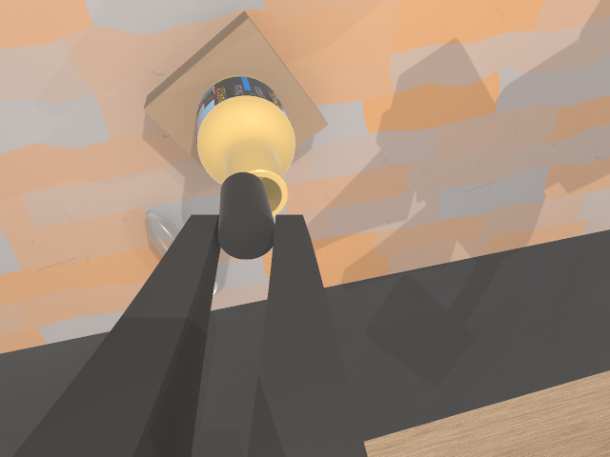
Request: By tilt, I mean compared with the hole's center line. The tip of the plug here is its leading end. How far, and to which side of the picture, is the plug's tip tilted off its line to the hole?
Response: 2° to the right
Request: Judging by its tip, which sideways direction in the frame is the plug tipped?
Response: Right
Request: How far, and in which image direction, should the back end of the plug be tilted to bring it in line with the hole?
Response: 2° to the right
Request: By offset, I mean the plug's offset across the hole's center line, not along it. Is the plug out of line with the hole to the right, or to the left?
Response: left
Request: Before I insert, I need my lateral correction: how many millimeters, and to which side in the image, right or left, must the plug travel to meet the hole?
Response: 4 mm, right
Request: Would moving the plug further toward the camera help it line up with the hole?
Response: No
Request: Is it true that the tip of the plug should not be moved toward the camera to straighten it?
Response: No
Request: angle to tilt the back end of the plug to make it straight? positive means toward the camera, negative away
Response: -2°
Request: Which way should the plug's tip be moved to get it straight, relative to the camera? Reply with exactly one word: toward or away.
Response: toward
